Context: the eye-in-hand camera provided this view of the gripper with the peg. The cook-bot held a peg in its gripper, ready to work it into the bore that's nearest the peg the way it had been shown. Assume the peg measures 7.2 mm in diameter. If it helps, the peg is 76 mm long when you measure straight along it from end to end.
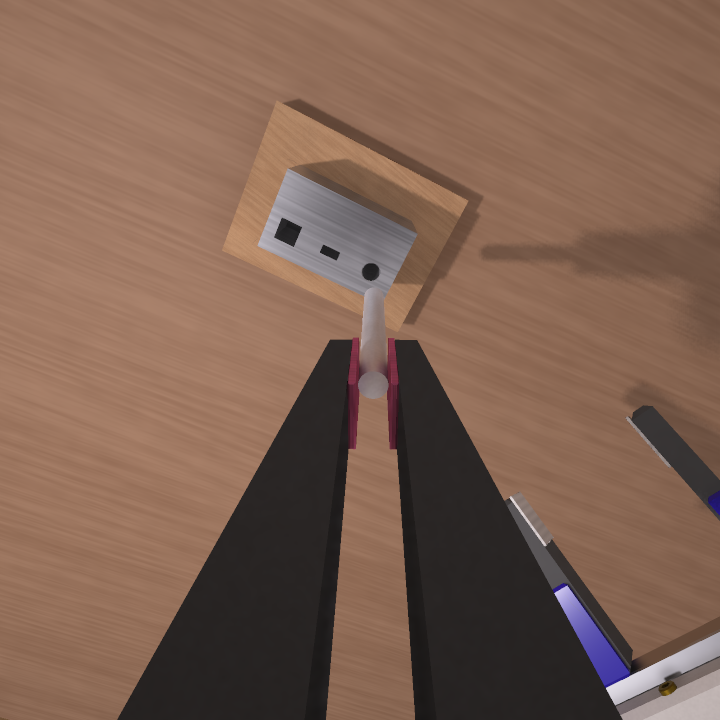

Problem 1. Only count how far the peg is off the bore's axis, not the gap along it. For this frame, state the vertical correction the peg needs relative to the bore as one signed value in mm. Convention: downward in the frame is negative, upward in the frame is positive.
+1.1 mm
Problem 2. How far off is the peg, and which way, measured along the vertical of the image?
1.1 mm toward the bottom
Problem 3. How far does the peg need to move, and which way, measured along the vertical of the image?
1.1 mm toward the top
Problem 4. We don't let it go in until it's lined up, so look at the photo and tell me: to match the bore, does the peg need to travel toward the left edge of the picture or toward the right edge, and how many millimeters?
Toward the left edge, 1.4 mm
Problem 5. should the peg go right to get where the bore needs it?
no
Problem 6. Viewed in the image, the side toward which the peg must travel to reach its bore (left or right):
Left
